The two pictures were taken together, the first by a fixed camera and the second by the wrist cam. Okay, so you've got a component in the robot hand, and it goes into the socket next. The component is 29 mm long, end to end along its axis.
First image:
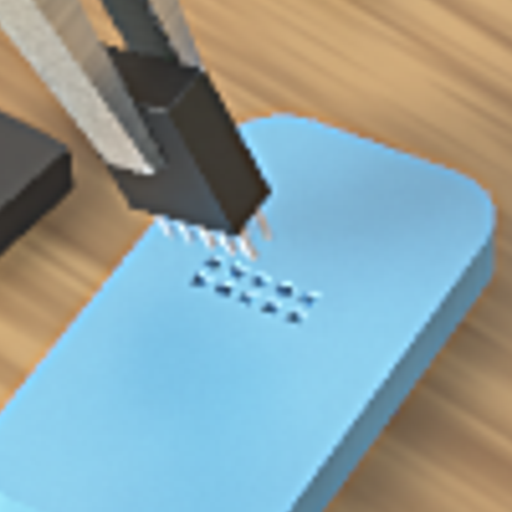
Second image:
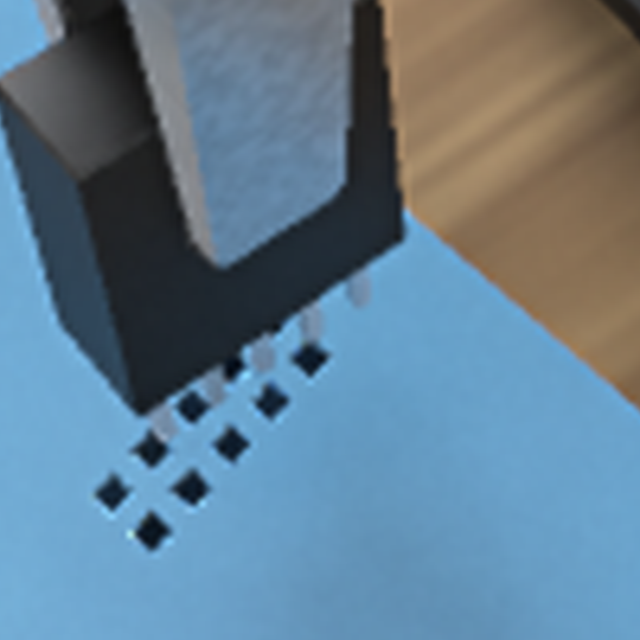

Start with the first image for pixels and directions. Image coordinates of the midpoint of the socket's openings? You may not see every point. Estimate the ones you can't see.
(254,289)
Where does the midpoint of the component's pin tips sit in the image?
(220,236)
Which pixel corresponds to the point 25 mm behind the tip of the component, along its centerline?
(144,100)
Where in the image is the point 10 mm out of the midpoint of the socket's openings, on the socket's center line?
(251,234)
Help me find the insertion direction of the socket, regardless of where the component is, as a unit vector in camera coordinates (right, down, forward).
[0.05, 0.73, 0.68]
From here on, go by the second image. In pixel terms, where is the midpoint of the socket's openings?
(211,426)
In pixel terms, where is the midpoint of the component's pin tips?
(246,345)
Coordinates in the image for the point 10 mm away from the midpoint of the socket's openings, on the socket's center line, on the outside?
(169,390)
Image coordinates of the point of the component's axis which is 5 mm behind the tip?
(237,298)
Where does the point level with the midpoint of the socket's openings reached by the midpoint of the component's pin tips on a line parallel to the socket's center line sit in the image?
(272,372)
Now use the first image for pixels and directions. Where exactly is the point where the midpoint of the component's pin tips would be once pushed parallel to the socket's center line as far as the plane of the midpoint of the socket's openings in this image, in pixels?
(223,274)
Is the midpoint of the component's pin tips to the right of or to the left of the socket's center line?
Left
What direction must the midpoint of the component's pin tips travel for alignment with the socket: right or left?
Right
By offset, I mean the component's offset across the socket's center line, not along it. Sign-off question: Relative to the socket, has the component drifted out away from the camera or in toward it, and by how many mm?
Out away from the camera, 3 mm
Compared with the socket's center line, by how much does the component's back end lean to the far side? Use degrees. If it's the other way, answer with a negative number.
3
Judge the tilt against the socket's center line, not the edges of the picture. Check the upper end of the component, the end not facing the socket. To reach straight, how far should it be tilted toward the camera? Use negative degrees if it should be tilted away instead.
3°
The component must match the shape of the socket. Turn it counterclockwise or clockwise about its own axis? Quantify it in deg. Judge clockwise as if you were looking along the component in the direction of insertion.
Counterclockwise, 7°
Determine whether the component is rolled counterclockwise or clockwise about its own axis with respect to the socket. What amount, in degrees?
Clockwise, 7°
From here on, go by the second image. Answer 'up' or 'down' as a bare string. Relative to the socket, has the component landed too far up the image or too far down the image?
up
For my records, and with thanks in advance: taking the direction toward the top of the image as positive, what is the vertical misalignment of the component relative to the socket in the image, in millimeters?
+3 mm
